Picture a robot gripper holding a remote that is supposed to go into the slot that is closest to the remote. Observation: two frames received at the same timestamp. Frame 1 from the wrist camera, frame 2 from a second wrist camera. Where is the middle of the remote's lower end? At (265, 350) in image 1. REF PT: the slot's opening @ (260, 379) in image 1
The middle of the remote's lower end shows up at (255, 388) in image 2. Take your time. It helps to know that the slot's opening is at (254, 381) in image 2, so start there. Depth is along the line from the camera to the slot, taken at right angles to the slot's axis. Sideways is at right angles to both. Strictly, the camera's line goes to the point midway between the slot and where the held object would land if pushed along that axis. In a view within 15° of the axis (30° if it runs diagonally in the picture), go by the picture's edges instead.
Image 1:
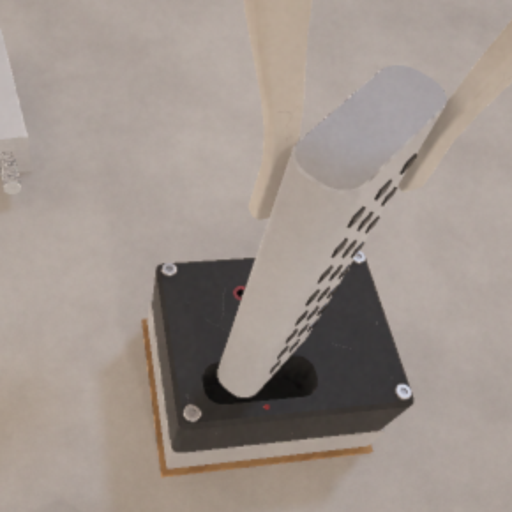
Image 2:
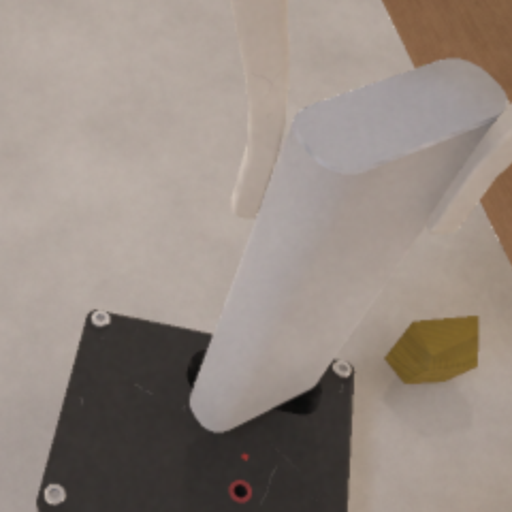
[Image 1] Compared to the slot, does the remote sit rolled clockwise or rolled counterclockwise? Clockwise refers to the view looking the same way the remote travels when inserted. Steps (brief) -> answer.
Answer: Across its bottom, its midline runs from (248, 337) to (281, 363)
Matched to the slot, that would run from (260, 331) to (269, 369)
So it's rolled about 40° counterclockwise
=> counterclockwise

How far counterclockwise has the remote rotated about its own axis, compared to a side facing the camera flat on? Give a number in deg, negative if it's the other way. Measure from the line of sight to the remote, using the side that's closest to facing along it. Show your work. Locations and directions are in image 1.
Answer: Across its bottom, its midline runs from (248, 337) to (281, 363)
Square to the camera, that would run from (245, 341) to (284, 359)
So it's rolled about 15° clockwise
=> -15

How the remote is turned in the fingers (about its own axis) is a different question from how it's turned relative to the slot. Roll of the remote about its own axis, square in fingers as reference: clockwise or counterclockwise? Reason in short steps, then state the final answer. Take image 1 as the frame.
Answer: Across its bottom, its midline runs from (248, 337) to (281, 363)
Square in the fingers, that would run from (257, 332) to (272, 368)
So it's rolled about 31° counterclockwise
=> counterclockwise

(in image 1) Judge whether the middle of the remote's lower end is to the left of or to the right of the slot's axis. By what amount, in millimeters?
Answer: left, 3.9 mm

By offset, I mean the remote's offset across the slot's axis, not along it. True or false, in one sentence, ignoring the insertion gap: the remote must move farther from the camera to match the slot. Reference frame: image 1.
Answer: False, it must not move farther from the camera.
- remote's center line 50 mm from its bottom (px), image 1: (297, 282)
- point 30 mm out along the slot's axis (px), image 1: (278, 346)
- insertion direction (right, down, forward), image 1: [-0.09, 0.47, 0.88]
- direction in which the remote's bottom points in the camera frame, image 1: [-0.07, 0.47, 0.88]
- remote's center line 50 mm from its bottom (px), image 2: (300, 304)
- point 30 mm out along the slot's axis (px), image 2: (276, 337)
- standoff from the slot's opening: 10.1 mm
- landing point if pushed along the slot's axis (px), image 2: (248, 401)
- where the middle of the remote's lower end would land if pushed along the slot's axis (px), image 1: (259, 360)
